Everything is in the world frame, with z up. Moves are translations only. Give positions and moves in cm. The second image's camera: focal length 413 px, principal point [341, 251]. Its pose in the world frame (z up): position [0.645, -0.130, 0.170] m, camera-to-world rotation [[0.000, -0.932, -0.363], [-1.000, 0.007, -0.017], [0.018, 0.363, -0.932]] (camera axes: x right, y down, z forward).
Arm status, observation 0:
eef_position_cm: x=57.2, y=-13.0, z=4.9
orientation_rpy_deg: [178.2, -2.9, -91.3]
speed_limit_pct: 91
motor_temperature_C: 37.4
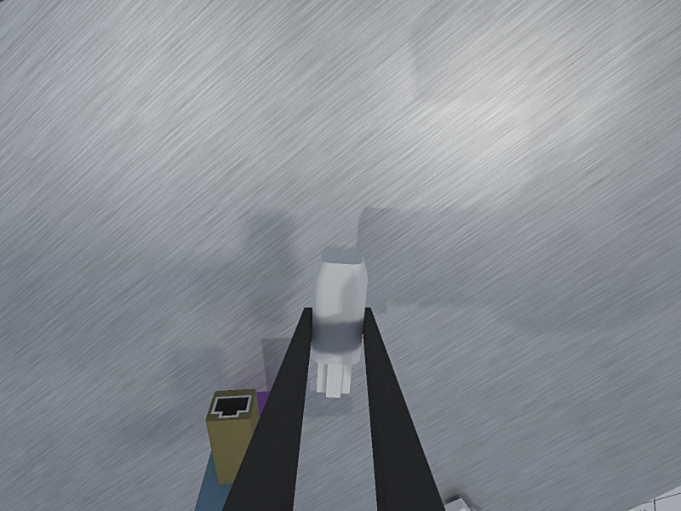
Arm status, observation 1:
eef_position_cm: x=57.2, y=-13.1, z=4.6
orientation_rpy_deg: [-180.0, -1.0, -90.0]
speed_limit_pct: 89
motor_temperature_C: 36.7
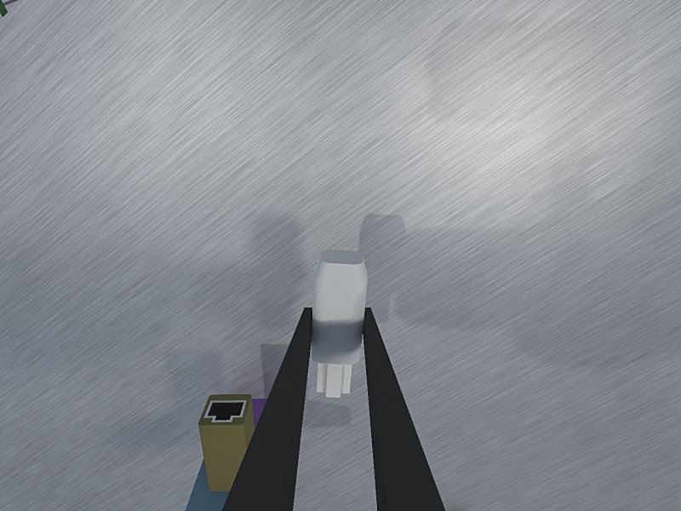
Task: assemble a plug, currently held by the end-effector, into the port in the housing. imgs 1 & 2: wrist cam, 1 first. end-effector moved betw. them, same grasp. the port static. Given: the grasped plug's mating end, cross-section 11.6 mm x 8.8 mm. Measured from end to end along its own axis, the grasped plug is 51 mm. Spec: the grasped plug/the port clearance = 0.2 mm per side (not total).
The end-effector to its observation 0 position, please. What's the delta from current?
x=0.0, y=0.1, z=0.3

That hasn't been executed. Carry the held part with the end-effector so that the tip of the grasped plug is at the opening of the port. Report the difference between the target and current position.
x=-1.2, y=4.1, z=-0.3

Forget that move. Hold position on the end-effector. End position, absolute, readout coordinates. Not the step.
x=57.2, y=-13.1, z=4.6
